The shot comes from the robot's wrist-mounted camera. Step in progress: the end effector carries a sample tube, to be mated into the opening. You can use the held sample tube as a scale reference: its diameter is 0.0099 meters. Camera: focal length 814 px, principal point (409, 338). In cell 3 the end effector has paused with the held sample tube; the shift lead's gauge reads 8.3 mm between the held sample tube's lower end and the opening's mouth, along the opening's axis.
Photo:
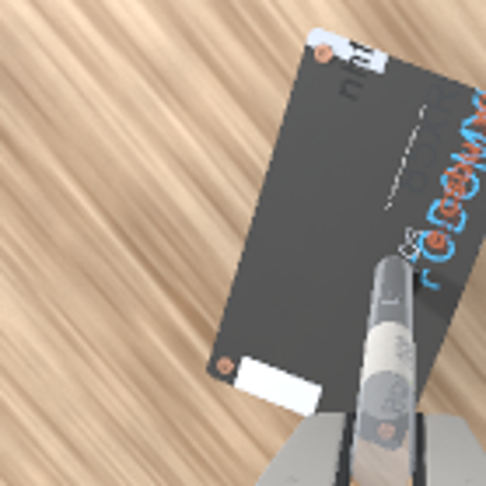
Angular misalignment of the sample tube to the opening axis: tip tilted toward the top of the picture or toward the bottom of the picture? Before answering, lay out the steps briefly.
Tip at (394, 272)
50 mm back along its center line: (389, 345)
If it were straight, that would be at (354, 317)
The difference has a component of 28.2 px toward the bottom of the picture
At about 4.62 px/mm, that's 28.2 / 4.62 = 6.1 mm
Its tail end leans asin(6.1 / 50) = 7° that way, so its tip points toward the top of the picture
Answer: up
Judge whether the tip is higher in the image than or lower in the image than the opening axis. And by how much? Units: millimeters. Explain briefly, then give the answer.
Tip at (394, 272), opening at (398, 279)
Gap along the axis ≈ 8.3 mm
Pushed straight in, it lands at (399, 267)
Its miss has a component of 12.7 px toward the top of the picture
Scale that way ≈ 3.56 px/mm
Offset = 12.7 / 3.56 = 3.6 mm
Answer: higher, 3.6 mm
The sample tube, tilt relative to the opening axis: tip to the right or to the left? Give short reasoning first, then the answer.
Tip at (394, 272)
50 mm back along its center line: (389, 345)
If it were straight, that would be at (354, 317)
The difference has a component of 34.0 px to the right
At about 4.7 px/mm, that's 34.0 / 4.7 = 7.2 mm
Its tail end leans asin(7.2 / 50) = 8° that way, so its tip points to the left
Answer: left
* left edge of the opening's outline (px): (376, 279)
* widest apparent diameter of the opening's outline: 45 px
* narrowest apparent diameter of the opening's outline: 43 px
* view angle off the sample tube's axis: 18 deg
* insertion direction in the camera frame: [0.15, -0.26, 0.95]
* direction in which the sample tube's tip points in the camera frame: [0.00, -0.38, 0.92]
